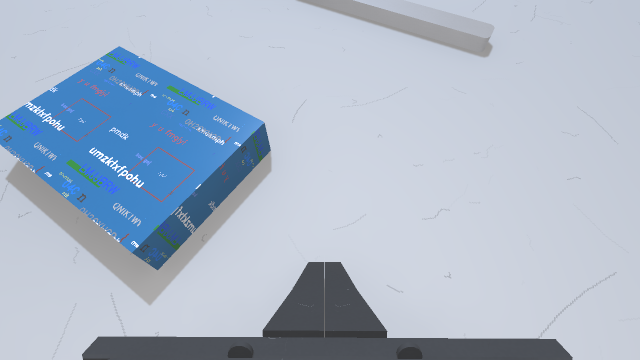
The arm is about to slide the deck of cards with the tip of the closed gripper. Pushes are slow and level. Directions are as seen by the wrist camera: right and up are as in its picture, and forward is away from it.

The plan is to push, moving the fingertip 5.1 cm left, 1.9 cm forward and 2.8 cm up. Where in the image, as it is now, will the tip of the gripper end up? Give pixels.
(202, 187)

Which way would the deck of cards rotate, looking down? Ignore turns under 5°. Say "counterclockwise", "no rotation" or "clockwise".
no rotation

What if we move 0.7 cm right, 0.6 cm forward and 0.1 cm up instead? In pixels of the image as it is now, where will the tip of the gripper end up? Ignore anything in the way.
(343, 260)

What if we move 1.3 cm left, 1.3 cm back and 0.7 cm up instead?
(283, 256)
